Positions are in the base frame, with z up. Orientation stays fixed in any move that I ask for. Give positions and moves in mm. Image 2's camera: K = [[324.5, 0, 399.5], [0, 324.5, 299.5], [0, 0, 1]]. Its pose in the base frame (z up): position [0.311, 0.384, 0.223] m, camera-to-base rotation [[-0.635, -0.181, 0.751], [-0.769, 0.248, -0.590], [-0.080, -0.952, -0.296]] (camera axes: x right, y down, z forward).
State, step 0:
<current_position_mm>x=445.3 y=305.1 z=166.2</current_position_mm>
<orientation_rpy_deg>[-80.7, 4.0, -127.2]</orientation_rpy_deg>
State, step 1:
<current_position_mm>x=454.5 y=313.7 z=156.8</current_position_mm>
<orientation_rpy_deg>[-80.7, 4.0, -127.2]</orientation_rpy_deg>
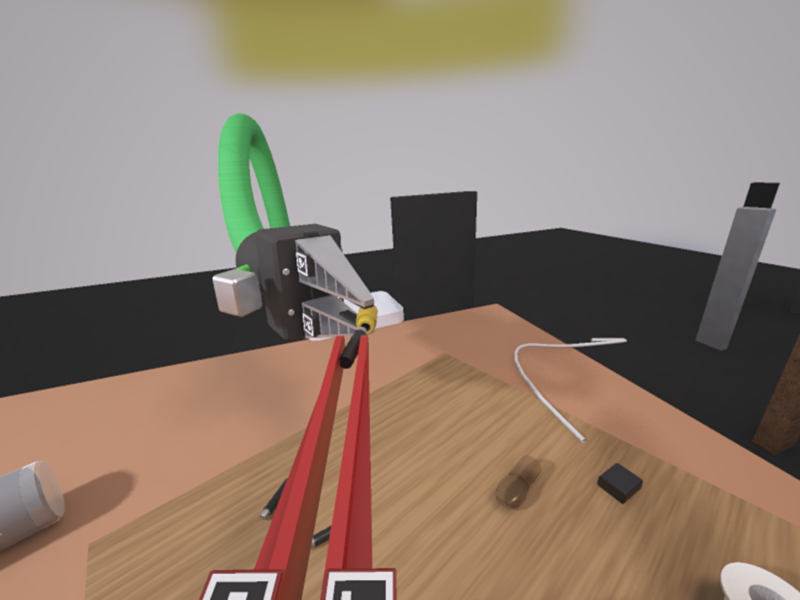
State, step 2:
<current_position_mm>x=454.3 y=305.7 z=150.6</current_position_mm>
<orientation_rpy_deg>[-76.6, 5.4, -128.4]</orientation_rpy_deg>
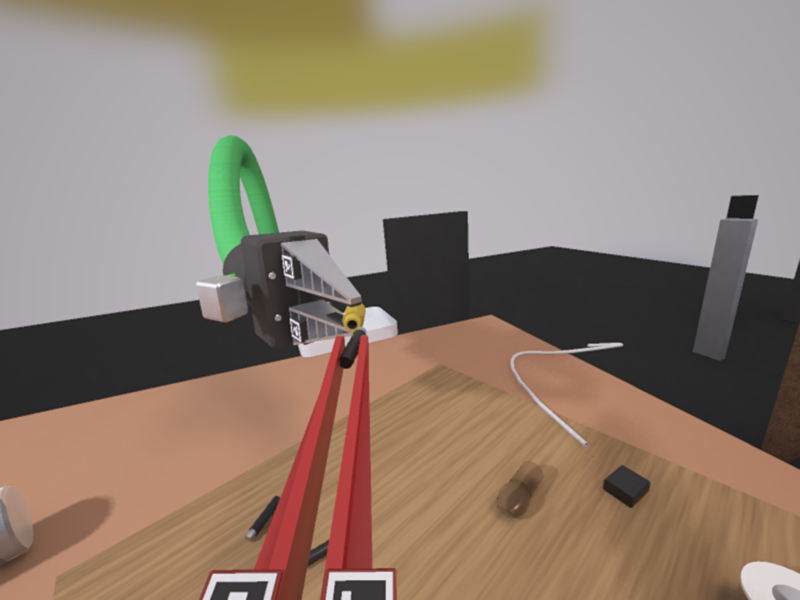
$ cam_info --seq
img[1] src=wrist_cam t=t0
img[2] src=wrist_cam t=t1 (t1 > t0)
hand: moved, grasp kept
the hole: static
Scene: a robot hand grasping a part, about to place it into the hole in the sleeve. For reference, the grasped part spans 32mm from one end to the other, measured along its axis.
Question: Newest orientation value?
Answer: [-76.6, 5.4, -128.4]
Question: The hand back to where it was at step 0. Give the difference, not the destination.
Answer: x=-9.0 y=-0.6 z=15.6
